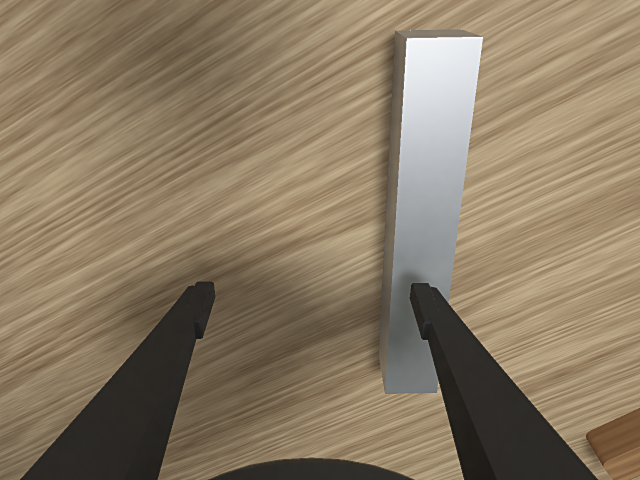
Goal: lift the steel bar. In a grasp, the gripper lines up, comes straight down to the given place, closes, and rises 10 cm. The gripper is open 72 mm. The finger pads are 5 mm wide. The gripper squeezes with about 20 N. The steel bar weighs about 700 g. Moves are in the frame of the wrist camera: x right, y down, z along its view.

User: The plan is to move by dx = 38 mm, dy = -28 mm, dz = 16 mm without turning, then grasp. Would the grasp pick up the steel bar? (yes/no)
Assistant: yes

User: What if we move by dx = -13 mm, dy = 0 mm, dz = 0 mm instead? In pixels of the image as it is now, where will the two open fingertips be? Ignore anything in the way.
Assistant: (178, 289) and (374, 290)

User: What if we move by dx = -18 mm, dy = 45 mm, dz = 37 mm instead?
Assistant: (191, 381) and (353, 381)
